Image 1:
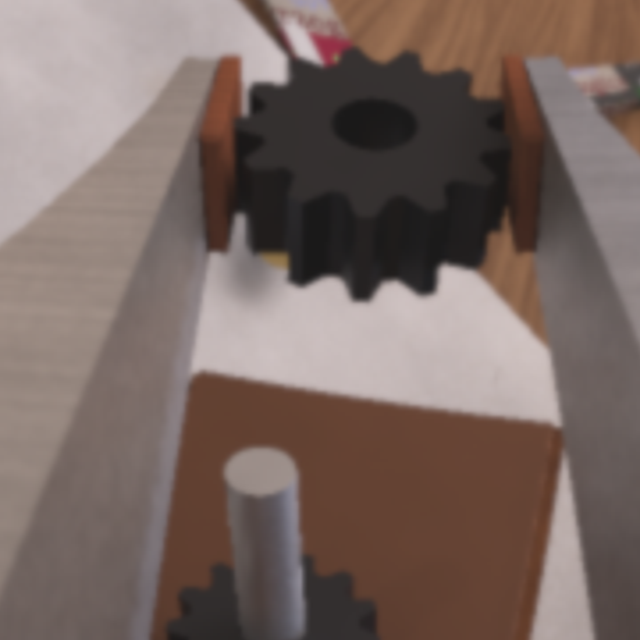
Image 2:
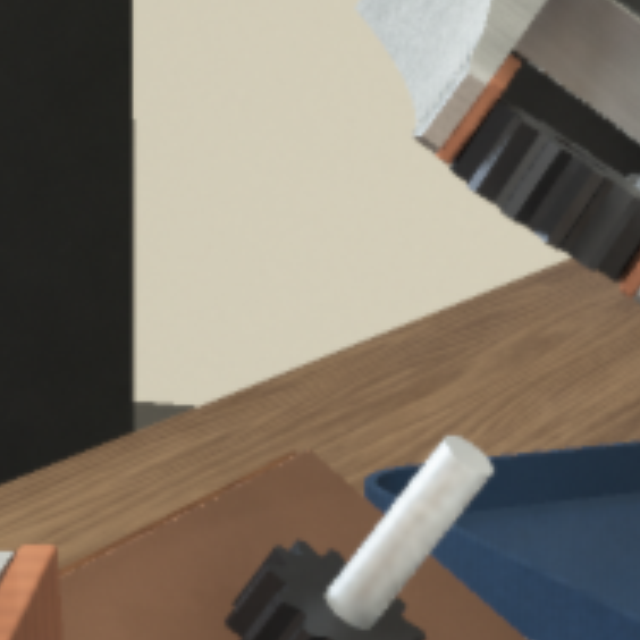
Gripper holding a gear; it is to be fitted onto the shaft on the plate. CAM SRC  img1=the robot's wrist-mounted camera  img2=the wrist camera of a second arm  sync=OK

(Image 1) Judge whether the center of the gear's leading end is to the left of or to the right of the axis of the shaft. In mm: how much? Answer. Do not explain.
13 mm right
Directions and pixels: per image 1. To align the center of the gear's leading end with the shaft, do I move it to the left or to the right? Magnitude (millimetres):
13 mm left
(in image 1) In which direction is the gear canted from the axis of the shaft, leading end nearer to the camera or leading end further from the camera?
further
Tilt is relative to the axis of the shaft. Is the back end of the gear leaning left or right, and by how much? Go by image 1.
Right, 2°
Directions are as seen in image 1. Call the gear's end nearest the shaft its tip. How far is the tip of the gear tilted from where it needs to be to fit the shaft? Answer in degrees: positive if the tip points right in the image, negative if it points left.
-2°
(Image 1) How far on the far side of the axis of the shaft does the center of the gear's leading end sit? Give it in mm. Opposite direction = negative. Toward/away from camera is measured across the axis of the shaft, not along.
4
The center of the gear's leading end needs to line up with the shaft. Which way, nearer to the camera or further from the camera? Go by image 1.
nearer
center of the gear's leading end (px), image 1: (369, 208)
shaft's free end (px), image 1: (260, 471)
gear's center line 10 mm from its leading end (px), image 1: (373, 134)
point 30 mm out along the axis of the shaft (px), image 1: (246, 268)
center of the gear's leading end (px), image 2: (534, 223)
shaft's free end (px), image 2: (468, 454)
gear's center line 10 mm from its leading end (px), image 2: (575, 162)
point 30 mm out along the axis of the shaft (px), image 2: (592, 295)
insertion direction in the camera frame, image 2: [-0.58, 0.77, 0.27]
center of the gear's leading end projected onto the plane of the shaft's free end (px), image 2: (390, 413)
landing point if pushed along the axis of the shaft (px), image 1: (369, 446)
